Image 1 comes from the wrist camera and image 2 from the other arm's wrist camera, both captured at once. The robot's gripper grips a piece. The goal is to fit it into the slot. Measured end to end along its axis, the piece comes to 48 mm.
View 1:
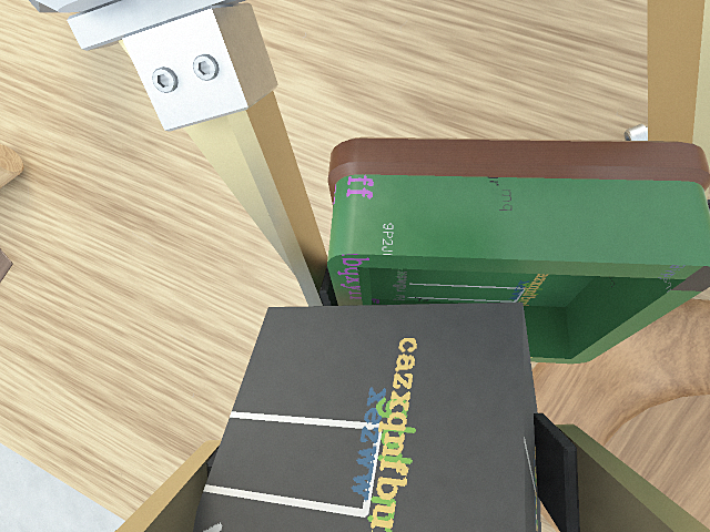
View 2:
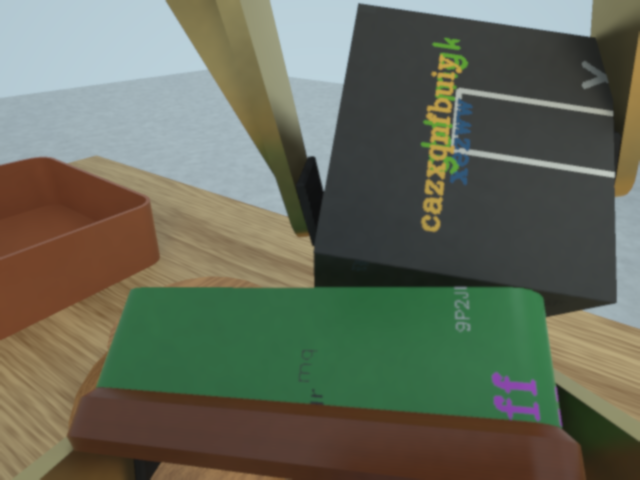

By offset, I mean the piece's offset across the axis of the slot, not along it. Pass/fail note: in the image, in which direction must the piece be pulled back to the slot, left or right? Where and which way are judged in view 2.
Left
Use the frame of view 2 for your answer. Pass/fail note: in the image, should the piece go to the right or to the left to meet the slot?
To the left
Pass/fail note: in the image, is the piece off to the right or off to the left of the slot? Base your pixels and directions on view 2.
Off to the right
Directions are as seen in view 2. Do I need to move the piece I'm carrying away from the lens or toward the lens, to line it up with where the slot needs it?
I need to move it away from the lens.
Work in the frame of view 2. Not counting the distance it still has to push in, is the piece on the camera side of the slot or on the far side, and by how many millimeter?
On the camera side, 4.2 mm.
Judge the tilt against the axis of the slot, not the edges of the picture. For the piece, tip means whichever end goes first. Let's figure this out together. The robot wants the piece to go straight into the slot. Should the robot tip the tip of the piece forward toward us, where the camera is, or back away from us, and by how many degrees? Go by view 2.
Forward toward us, 12 degrees.
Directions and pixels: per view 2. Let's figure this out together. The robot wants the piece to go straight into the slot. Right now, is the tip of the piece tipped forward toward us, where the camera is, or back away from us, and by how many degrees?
Back away from us, 12 degrees.
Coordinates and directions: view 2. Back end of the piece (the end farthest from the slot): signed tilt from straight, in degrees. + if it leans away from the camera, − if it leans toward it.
-12°
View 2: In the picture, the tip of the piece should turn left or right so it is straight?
right
